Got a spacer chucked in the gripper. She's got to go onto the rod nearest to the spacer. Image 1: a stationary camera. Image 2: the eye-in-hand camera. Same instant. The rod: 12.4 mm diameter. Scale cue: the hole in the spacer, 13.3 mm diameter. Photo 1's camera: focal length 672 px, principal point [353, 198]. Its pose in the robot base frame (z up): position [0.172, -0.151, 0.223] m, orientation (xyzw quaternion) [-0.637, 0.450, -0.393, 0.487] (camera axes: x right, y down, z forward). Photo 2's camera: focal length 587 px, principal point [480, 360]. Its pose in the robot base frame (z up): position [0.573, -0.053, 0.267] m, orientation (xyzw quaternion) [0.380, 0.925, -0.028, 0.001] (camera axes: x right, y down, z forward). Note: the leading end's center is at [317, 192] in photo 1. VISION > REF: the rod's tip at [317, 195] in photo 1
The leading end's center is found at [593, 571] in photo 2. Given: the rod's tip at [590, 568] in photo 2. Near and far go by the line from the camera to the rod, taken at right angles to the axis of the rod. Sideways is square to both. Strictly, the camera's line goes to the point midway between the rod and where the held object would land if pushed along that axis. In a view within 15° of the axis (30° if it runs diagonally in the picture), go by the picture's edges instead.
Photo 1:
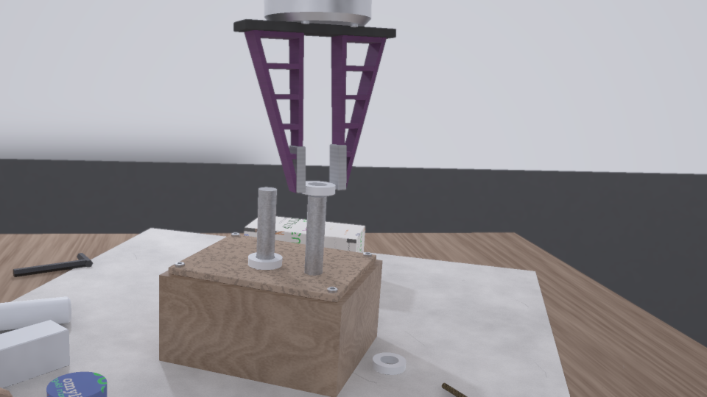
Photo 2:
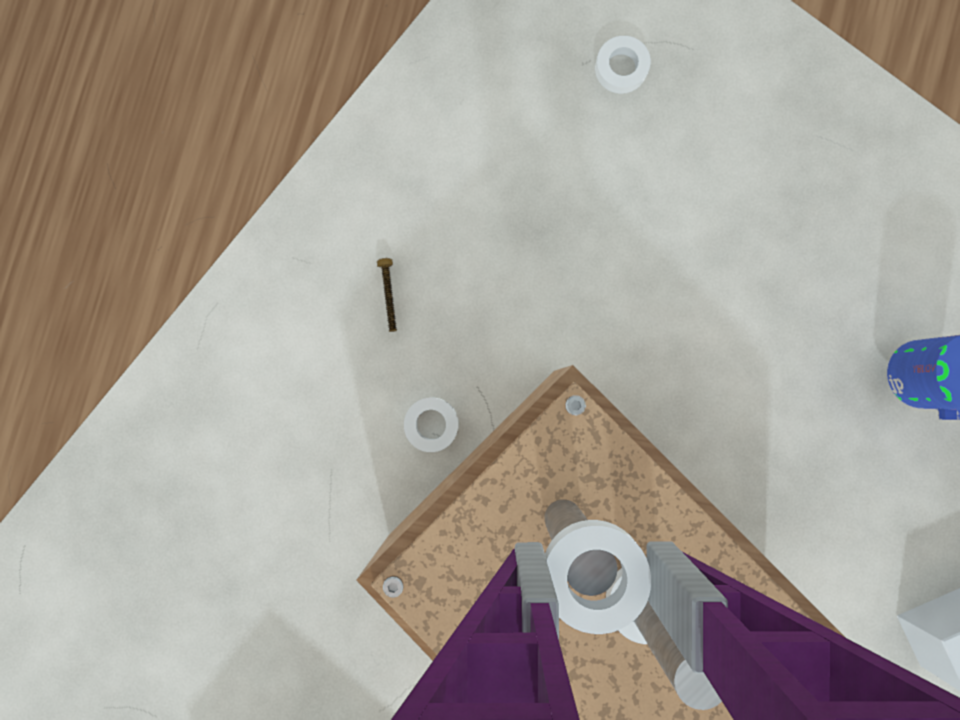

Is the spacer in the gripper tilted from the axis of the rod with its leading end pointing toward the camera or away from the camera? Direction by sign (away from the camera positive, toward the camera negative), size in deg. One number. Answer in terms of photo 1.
-1
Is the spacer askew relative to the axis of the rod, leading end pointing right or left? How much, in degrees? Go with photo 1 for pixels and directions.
0°
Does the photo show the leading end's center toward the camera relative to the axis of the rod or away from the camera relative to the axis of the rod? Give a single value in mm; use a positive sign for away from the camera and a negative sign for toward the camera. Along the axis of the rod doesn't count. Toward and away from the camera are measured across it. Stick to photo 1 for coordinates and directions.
-0.1
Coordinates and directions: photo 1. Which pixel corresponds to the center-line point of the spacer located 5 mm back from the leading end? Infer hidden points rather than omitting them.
[317, 185]
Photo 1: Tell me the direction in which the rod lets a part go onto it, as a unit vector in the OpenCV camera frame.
[-0.06, 0.97, 0.22]
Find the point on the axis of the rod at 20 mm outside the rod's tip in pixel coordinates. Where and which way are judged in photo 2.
[607, 599]
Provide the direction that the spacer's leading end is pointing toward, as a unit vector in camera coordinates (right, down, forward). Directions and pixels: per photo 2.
[0.04, 0.03, 1.00]
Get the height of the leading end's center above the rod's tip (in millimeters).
2.0
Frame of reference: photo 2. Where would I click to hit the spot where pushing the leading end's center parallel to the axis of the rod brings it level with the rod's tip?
[591, 568]
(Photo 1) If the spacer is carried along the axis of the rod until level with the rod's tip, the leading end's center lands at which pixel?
[317, 195]
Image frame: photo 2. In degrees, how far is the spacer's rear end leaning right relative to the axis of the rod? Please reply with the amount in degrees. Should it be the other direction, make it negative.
-1
